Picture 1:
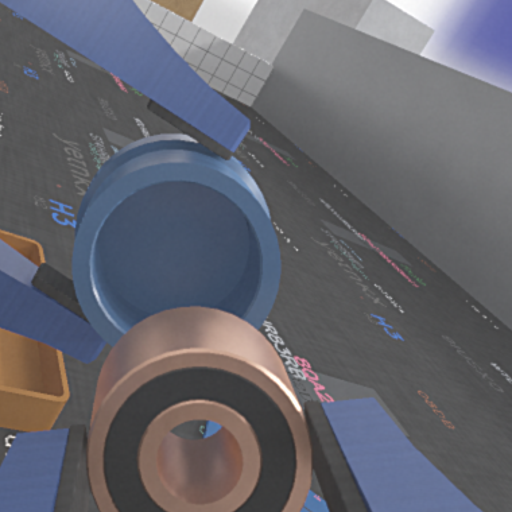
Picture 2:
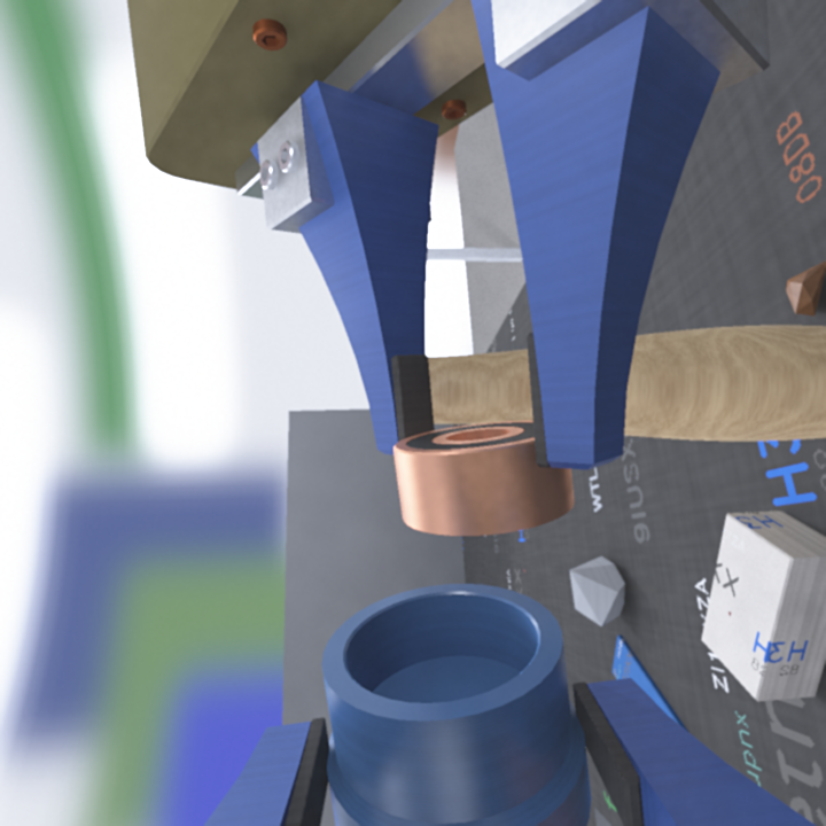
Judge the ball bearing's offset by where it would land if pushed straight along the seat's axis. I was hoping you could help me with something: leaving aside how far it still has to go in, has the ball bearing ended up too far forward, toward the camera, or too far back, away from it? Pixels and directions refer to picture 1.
back
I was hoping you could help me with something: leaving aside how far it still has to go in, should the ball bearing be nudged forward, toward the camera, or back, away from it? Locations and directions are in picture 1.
forward
